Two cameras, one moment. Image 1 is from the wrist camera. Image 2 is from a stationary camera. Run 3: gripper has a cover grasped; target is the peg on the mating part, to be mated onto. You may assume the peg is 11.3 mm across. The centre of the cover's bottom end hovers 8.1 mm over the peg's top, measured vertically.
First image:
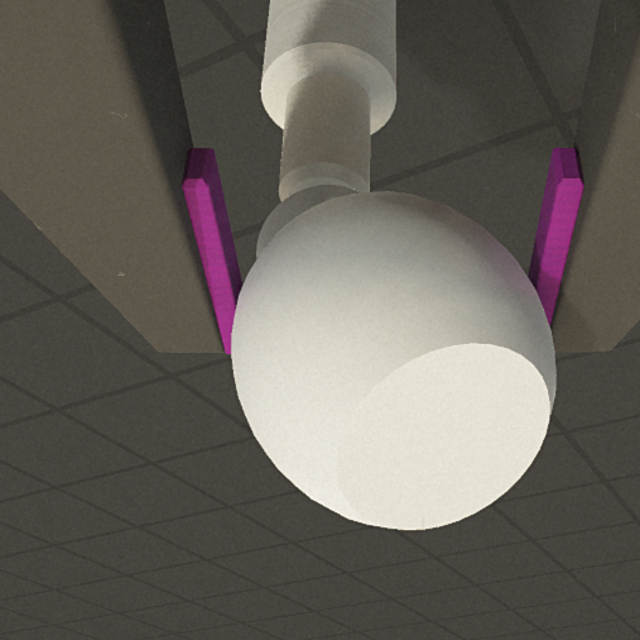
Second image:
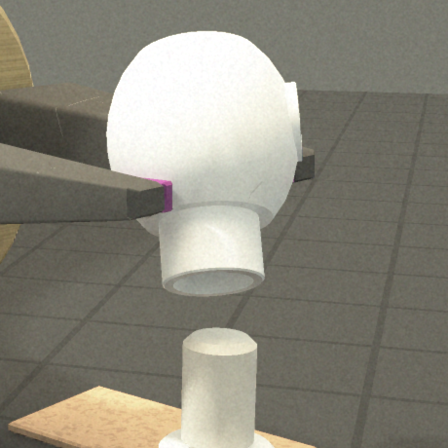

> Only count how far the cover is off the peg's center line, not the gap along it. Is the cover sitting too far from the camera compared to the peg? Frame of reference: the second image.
Yes
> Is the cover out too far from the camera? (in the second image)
Yes
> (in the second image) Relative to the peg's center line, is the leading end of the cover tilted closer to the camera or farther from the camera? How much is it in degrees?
30° closer
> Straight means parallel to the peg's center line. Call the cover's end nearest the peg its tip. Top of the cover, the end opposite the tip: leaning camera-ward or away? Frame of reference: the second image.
Away
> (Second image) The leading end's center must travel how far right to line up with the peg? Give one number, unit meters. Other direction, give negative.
0.0012
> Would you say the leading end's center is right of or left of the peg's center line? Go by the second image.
Left
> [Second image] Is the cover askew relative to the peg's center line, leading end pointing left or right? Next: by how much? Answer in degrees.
6° right
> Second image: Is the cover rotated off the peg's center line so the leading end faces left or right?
Right
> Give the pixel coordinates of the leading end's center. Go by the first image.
x=320, y=245
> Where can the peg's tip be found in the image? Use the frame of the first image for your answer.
x=323, y=201
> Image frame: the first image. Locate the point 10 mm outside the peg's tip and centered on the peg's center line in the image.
x=320, y=266
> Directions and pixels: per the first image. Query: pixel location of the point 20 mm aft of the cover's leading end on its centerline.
x=377, y=333
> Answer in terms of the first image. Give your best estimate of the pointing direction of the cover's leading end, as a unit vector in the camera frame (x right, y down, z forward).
[-0.35, -0.51, 0.79]
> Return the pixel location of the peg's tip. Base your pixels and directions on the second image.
x=220, y=336
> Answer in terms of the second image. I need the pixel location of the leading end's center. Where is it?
x=213, y=283
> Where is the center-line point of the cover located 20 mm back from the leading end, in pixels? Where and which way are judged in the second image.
x=203, y=161
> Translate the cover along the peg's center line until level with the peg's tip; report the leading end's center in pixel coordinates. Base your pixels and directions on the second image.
x=211, y=334
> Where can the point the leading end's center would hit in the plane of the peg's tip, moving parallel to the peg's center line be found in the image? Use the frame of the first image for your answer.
x=323, y=192
